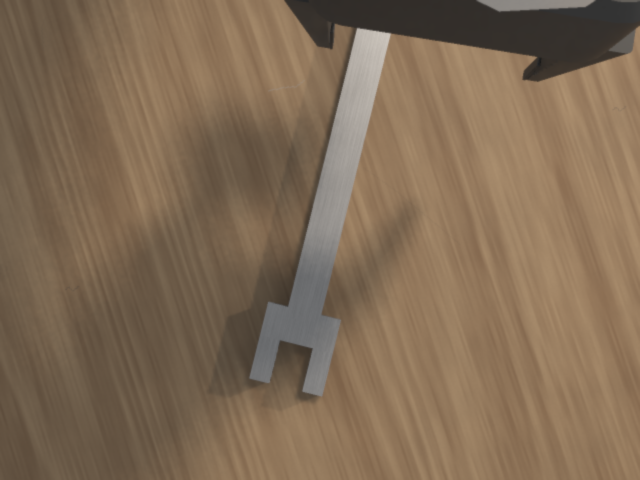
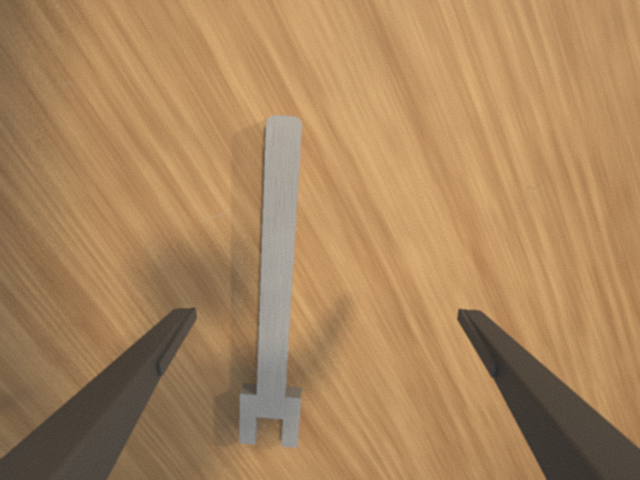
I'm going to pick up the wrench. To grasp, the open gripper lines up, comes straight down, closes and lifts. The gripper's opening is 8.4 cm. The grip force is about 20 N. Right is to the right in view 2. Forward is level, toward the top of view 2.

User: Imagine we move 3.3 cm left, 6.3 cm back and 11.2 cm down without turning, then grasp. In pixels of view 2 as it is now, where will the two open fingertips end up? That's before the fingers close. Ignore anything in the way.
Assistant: (208, 312) and (339, 312)

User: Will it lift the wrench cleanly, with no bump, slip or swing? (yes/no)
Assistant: yes
